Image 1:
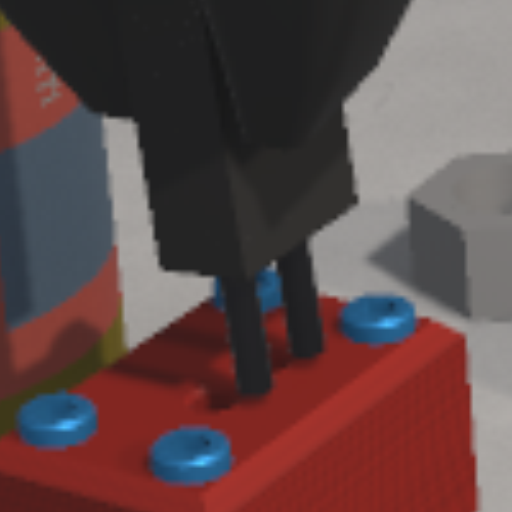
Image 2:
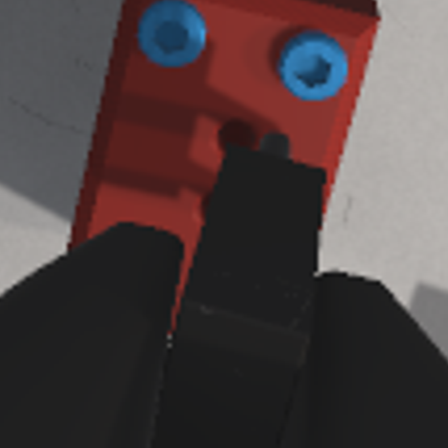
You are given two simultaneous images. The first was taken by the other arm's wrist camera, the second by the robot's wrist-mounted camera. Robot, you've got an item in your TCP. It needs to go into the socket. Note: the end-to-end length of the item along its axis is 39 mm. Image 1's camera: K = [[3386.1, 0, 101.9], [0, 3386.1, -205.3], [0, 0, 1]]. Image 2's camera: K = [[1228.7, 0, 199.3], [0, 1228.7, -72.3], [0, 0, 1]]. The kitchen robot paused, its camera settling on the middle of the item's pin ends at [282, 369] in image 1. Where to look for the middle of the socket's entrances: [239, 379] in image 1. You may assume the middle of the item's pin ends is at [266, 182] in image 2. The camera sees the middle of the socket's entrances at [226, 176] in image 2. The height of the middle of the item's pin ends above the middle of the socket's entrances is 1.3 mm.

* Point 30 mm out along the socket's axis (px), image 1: [208, 56]
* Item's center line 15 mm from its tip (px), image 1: [255, 207]
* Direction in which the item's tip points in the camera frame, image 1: [0.16, 0.96, 0.24]
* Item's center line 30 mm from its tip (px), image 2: [232, 349]
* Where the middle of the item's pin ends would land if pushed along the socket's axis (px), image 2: [266, 176]
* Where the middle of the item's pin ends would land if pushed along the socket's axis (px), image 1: [283, 383]
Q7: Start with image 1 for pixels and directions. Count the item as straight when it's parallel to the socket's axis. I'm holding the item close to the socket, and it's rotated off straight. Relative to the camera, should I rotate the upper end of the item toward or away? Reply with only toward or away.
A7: toward
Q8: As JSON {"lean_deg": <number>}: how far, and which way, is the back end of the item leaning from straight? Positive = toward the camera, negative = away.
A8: {"lean_deg": -3}
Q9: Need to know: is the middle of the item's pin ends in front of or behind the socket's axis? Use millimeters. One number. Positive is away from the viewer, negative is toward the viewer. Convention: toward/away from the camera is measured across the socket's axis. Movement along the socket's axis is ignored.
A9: -2
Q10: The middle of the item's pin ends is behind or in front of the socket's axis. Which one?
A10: In front
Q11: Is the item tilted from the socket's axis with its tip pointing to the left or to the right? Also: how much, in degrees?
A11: Right, 4 deg
